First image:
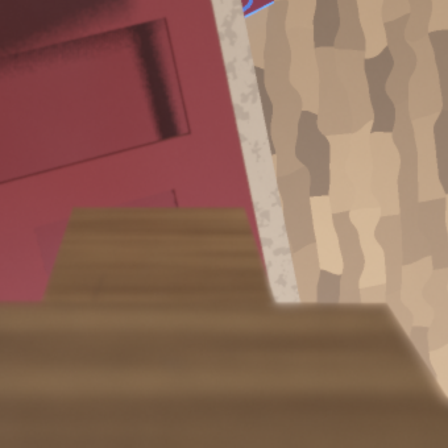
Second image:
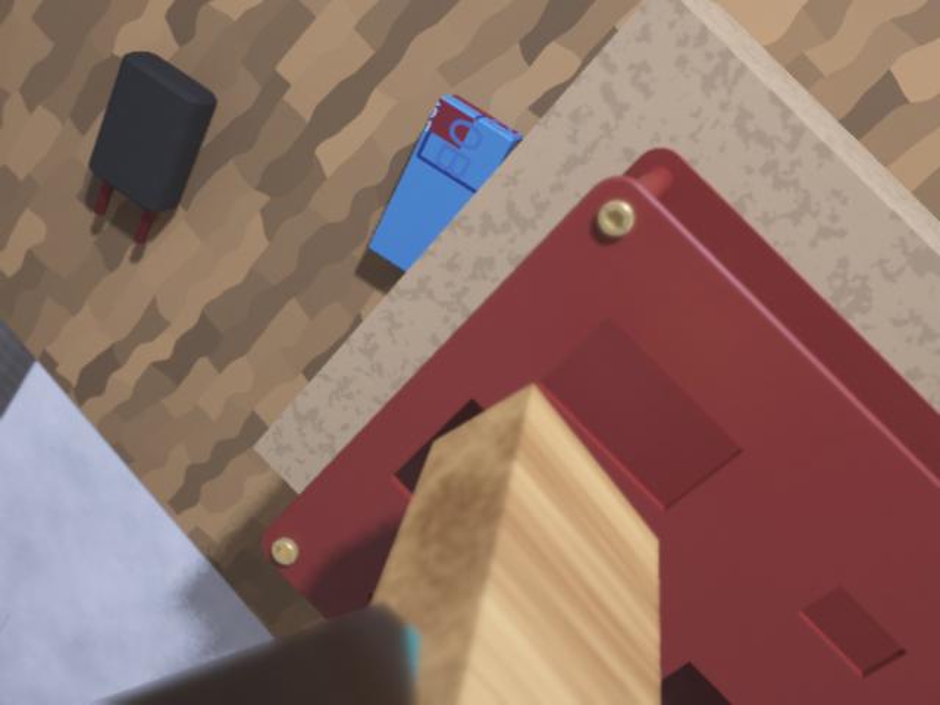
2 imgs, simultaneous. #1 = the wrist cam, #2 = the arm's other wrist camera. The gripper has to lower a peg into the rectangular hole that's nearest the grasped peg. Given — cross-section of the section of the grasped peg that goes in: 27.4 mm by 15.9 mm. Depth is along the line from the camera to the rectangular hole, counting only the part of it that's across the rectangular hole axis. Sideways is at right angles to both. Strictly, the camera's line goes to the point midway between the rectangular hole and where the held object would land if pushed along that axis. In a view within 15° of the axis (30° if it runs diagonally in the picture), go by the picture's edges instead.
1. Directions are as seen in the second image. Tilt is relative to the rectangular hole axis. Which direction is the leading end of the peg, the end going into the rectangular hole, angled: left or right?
left

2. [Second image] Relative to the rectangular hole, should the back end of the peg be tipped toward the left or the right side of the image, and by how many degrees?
Toward the left side, 12.0 degrees

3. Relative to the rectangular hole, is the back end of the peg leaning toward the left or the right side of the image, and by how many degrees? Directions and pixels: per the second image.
Toward the right side, 12.0 degrees

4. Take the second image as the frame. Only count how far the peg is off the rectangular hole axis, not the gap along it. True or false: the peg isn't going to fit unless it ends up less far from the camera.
True

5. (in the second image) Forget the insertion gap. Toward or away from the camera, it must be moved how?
Toward the camera

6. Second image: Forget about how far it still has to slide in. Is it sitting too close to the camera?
No

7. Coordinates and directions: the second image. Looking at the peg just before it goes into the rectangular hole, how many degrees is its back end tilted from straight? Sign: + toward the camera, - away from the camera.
-3.6°

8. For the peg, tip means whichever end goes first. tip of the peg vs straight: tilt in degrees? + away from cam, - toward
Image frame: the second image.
-3.6°

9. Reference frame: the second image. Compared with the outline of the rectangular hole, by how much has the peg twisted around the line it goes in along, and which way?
Clockwise, 12.4°.

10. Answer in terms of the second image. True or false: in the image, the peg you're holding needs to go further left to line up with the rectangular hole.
False
